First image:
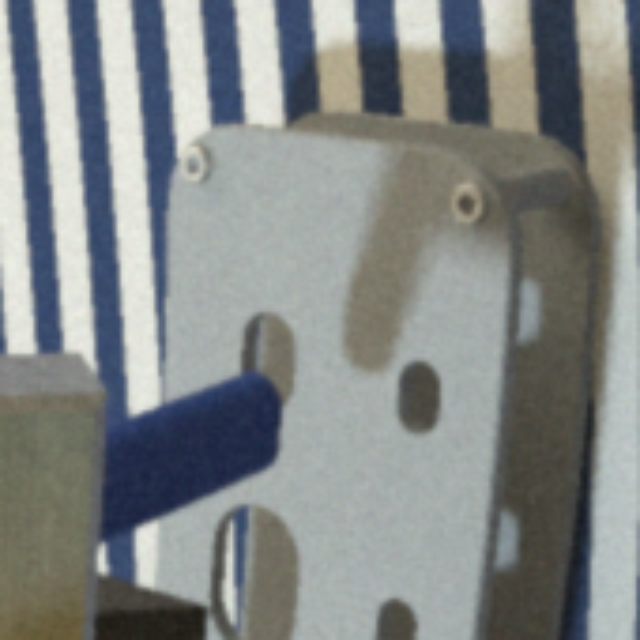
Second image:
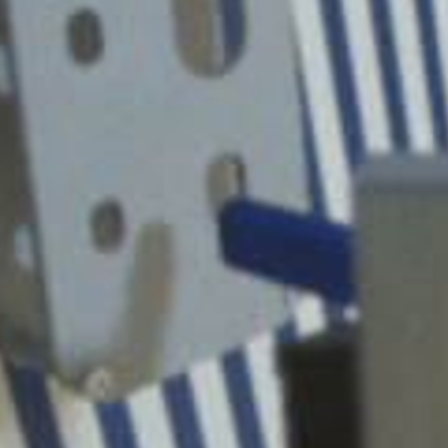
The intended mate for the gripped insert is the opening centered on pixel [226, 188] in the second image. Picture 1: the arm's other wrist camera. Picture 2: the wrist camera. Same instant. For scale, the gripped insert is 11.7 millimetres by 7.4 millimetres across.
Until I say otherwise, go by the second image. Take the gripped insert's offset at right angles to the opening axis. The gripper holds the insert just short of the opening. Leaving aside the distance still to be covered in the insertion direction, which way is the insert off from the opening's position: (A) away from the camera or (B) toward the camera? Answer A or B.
B
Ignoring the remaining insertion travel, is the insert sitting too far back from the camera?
No.
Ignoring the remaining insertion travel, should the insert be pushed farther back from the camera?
Yes.
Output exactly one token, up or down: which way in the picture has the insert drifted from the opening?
down
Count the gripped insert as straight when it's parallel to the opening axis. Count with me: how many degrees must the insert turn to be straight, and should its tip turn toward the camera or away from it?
2 degrees, toward the camera.
